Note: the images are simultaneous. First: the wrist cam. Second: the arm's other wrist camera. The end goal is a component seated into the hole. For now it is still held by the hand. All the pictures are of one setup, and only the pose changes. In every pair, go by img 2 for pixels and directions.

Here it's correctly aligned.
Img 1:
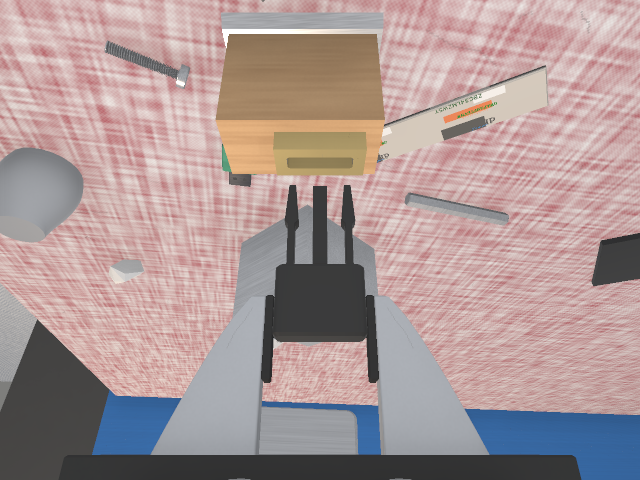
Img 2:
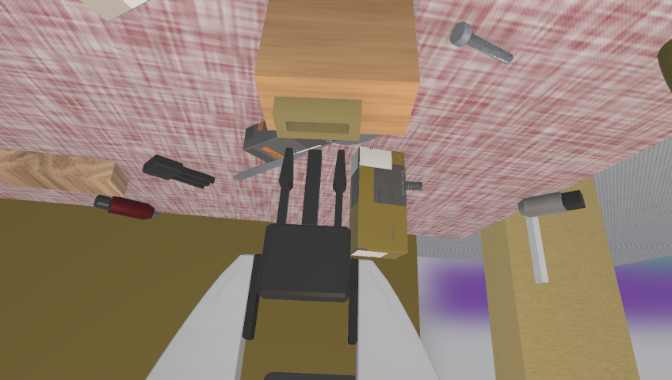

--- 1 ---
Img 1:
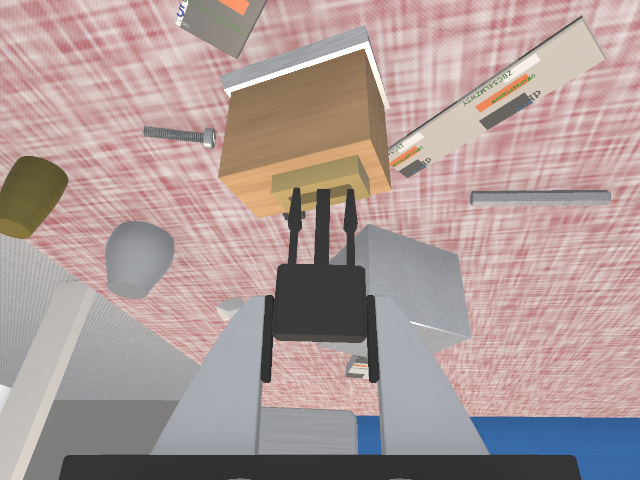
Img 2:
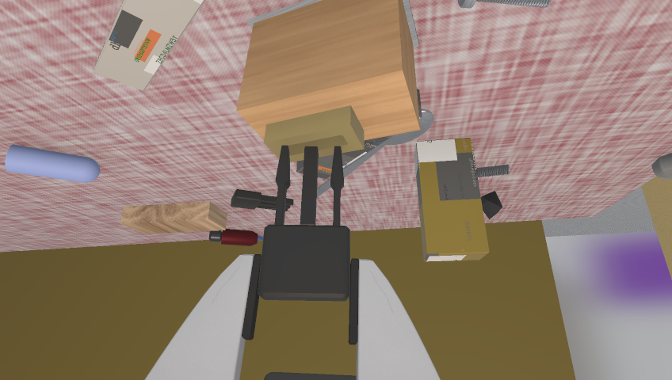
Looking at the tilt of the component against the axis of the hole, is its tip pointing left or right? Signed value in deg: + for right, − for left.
-1
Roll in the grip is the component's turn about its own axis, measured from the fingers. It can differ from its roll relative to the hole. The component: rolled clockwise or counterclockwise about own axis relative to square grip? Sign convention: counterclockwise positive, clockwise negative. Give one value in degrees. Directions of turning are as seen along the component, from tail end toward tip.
0
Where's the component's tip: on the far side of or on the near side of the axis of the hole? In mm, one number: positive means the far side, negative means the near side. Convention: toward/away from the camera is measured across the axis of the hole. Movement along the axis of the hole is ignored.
2.1
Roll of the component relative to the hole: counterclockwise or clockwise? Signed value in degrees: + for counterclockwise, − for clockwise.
-22
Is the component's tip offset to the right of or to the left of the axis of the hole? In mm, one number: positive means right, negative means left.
-0.7
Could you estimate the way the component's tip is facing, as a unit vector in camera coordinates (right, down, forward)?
[0.01, -0.91, 0.42]

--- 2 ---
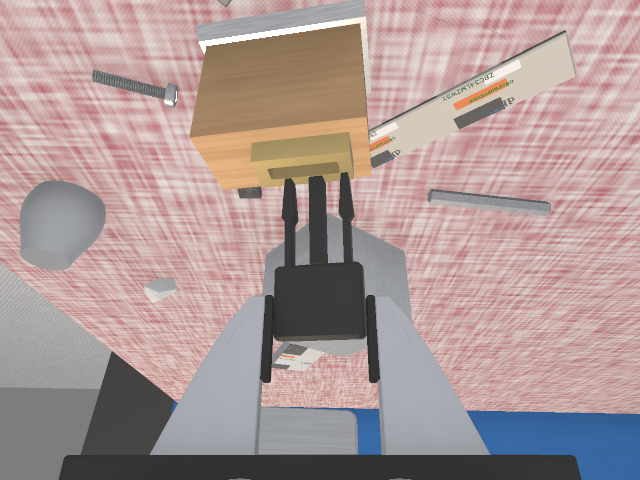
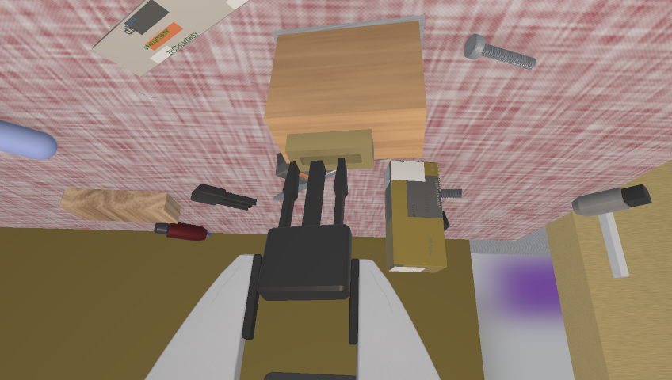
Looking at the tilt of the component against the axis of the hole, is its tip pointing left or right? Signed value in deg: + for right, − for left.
2
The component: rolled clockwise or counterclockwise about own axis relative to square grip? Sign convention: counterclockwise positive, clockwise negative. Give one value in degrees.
12
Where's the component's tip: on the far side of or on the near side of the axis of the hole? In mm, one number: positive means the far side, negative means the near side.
-0.5
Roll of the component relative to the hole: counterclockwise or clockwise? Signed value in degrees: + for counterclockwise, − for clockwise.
2
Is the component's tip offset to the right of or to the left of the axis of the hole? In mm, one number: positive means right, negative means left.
-4.6
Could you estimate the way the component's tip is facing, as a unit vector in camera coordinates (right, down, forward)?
[0.06, -0.79, 0.61]
